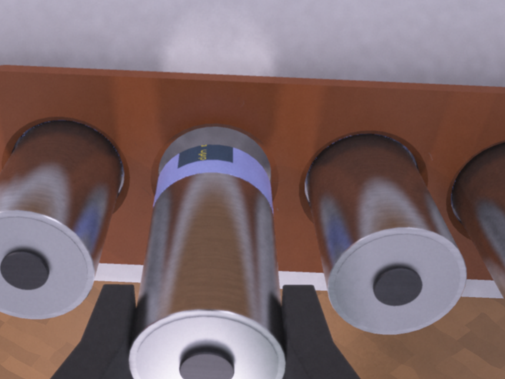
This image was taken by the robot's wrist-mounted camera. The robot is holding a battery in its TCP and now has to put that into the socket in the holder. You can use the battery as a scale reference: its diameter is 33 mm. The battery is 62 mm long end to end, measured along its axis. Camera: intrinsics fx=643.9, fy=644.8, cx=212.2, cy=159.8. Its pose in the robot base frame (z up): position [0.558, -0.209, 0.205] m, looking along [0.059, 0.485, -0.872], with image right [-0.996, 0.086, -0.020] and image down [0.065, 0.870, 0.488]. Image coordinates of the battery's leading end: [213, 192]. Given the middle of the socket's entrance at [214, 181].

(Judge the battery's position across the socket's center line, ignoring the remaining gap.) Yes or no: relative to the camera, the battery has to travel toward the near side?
No

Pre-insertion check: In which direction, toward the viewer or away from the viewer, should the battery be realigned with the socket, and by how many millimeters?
Away from the viewer, 1.3 mm

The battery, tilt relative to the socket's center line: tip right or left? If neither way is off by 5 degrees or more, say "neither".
neither

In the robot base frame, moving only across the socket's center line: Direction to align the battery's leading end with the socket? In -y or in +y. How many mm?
+y, 1.3 mm

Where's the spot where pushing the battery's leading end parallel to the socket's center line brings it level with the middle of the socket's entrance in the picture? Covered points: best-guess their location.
[214, 177]

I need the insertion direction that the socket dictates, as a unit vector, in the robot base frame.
[0.00, 0.00, -1.00]

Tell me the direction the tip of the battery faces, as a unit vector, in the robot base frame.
[-0.01, -0.07, -1.00]

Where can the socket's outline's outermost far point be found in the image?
[212, 228]

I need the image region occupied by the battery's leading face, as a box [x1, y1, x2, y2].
[156, 143, 271, 236]

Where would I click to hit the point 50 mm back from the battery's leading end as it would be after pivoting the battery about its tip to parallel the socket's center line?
[209, 313]

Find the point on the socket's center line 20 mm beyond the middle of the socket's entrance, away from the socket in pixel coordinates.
[213, 219]

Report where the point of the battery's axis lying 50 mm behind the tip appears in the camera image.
[208, 326]

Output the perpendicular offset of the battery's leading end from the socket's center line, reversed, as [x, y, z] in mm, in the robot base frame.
[0.0, 1.3, 0.0]

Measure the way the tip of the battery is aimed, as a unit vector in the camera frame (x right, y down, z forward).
[0.02, -0.55, 0.83]

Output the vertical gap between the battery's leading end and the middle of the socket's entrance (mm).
8.4 mm

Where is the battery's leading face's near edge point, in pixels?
[215, 143]

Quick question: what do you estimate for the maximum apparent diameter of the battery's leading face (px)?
114 px

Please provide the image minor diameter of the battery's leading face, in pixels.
92 px

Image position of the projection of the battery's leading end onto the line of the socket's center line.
[214, 196]

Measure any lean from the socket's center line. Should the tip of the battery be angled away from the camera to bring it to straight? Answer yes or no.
yes

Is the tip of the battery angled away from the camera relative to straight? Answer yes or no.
no
